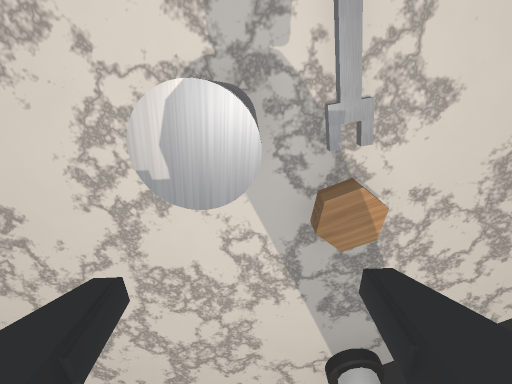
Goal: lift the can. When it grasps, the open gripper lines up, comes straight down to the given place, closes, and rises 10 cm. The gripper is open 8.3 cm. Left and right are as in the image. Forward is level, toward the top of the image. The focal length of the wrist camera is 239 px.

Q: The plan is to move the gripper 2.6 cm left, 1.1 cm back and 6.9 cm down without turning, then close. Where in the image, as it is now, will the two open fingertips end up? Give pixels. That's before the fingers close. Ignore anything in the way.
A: [141, 218] and [271, 214]

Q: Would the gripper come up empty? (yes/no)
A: yes
